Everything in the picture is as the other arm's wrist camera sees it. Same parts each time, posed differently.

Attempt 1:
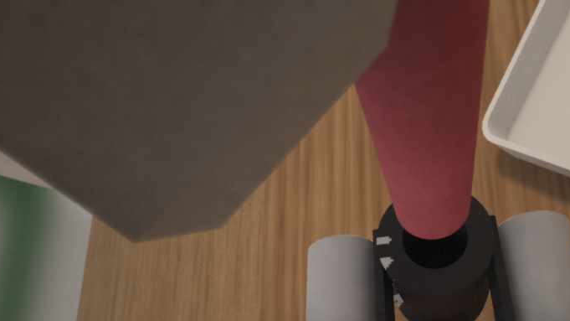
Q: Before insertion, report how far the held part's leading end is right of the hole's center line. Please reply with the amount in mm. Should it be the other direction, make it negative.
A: 0.2

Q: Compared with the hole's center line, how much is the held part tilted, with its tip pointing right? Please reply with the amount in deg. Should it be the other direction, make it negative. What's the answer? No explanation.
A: 0

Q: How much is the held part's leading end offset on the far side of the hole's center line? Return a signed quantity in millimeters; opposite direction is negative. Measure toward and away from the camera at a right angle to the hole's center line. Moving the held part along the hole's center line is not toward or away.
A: -0.2

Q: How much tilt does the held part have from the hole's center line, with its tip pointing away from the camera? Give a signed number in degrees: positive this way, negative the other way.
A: 0

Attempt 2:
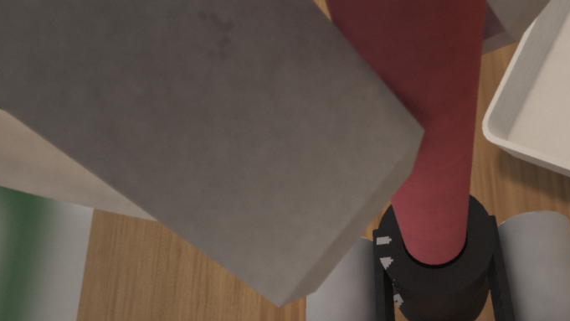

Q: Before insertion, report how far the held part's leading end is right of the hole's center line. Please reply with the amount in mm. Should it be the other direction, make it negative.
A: 0.0

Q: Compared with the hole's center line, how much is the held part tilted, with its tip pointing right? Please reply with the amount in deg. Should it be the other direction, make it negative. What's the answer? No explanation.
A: 0

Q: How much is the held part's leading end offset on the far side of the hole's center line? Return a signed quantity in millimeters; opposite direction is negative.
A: 0.0

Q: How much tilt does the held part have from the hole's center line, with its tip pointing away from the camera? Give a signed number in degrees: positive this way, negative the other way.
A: 0

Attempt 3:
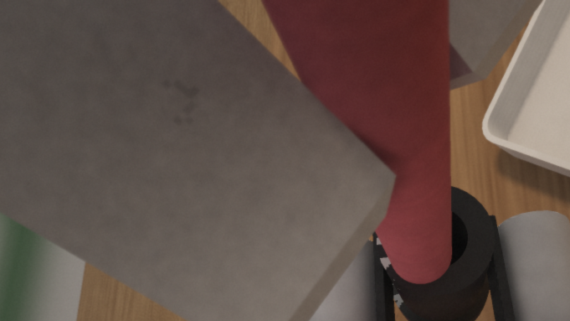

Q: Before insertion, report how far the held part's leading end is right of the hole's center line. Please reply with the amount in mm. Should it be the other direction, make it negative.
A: -2.5

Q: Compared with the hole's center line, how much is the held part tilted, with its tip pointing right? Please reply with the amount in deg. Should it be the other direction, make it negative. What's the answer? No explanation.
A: 0

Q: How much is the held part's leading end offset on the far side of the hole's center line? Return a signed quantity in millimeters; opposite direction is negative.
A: -2.2

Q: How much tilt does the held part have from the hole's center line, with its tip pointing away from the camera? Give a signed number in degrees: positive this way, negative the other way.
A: 0

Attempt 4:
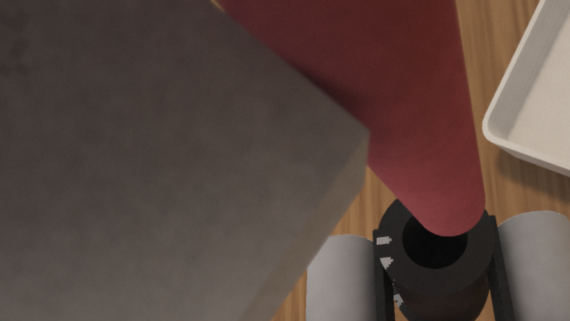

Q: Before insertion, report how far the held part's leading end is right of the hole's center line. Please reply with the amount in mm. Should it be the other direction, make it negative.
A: 2.3

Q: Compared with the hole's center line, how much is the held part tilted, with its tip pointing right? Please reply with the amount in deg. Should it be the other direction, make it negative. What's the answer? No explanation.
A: 7

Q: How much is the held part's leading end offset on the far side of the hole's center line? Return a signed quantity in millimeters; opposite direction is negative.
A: 1.1

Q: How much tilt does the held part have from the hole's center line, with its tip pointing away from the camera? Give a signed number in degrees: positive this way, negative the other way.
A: 9

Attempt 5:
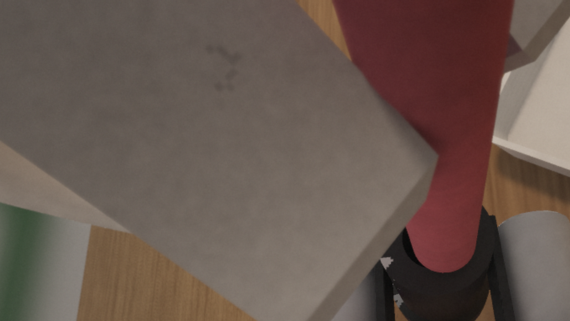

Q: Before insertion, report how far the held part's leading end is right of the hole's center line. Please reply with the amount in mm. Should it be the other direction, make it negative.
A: 1.3

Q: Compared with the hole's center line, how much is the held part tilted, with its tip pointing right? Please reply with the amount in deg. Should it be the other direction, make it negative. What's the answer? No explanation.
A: 0

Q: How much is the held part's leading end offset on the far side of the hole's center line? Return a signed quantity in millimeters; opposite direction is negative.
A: -1.3

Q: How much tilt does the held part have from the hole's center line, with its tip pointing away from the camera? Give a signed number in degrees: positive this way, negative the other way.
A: 2

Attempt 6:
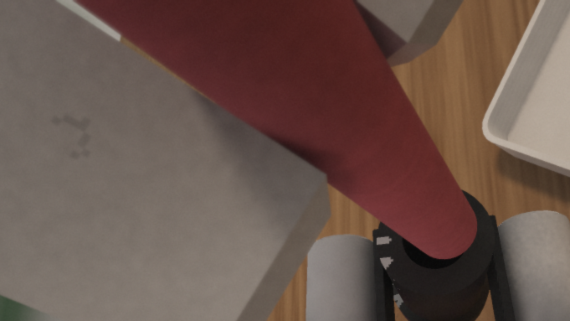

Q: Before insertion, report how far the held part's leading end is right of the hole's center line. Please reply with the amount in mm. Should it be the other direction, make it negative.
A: 1.6

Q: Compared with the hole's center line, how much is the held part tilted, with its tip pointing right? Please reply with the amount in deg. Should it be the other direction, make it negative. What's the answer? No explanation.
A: 12

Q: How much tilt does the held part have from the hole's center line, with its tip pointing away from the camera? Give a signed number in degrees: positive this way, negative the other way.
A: 5

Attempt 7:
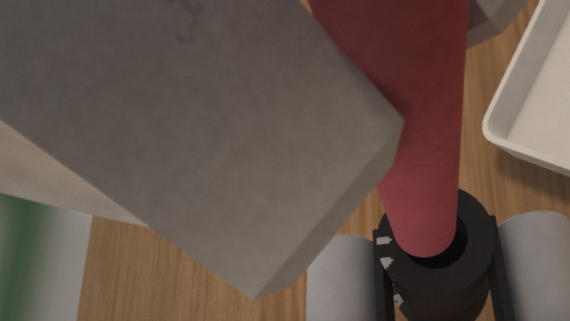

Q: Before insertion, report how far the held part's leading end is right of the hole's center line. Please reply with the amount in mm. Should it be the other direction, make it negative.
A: -1.3

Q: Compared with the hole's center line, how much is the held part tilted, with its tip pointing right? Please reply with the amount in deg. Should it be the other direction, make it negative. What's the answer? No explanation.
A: 0

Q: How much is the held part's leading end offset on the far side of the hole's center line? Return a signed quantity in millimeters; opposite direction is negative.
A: 1.1

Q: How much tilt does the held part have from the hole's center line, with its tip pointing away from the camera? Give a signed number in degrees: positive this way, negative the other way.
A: 1

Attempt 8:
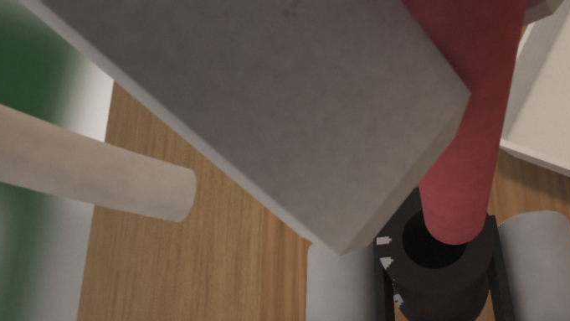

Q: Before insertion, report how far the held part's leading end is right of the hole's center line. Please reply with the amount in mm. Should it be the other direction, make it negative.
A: 3.1

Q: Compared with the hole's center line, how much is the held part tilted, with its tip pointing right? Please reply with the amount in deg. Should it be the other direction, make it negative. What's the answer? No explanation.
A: 0

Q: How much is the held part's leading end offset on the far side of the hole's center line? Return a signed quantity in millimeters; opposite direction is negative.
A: 3.2

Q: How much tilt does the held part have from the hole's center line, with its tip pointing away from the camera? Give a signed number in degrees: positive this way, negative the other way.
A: 0
